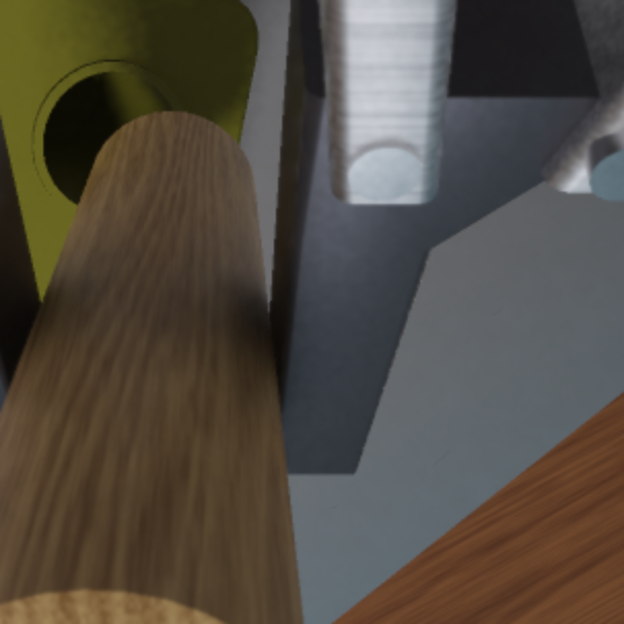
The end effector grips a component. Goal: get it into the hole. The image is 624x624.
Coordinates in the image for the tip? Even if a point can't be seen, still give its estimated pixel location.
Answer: (172, 191)
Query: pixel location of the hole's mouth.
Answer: (112, 144)
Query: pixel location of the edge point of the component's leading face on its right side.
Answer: (240, 191)
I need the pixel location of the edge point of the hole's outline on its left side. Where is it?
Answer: (43, 150)
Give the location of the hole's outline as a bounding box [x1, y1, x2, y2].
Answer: [42, 71, 179, 213]
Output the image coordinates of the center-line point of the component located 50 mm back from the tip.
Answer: (155, 332)
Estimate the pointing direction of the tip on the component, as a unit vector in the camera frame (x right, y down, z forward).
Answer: [0.00, -0.48, 0.88]
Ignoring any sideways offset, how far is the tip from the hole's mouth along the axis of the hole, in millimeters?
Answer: 33.2 mm
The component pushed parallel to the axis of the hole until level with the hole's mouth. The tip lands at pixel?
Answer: (112, 138)
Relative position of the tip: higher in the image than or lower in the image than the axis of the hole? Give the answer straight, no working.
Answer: Higher
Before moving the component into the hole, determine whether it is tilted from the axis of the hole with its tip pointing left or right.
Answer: Right
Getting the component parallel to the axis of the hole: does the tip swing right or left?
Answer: Left
